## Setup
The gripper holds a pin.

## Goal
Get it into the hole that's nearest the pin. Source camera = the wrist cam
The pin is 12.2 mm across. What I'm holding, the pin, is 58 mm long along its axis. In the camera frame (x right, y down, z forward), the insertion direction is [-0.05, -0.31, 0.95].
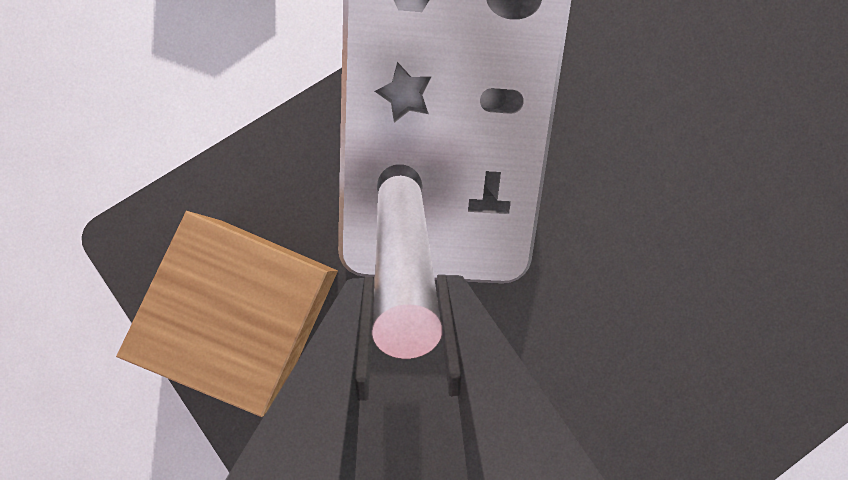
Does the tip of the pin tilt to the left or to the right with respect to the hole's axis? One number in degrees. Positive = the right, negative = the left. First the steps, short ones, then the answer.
Tip at (399, 196)
50 mm back along its center line: (405, 304)
If it were straight, that would be at (400, 259)
The difference has a component of 4.8 px to the right
At about 5.41 px/mm, that's 4.8 / 5.41 = 0.9 mm
Its back end leans asin(0.9 / 50) = 1° that way, so its tip points to the left
Answer: -1
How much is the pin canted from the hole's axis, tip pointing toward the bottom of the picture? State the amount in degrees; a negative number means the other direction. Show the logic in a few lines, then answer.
Tip at (399, 196)
50 mm back along its center line: (405, 304)
If it were straight, that would be at (400, 259)
The difference has a component of 47.1 px toward the bottom of the picture
At about 4.97 px/mm, that's 47.1 / 4.97 = 9.5 mm
Its back end leans asin(9.5 / 50) = 11° that way, so its tip points toward the top of the picture
Answer: -11
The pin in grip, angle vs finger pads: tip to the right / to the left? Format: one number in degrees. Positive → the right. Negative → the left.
-1
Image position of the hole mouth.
(399, 186)
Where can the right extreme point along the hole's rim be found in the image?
(422, 186)
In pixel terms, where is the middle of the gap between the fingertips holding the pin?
(405, 284)
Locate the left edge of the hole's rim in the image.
(377, 187)
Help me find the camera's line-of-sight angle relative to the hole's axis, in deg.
12°
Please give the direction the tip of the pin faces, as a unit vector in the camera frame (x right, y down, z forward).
[-0.07, -0.49, 0.87]
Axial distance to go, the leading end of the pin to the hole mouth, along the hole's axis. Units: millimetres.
Hard to tell from nearly end-on: roughly 4 to 20 mm. A look from the side would help.
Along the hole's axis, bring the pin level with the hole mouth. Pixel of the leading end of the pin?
(399, 186)
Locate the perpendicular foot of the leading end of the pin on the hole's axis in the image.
(399, 196)
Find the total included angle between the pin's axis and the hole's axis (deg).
11°
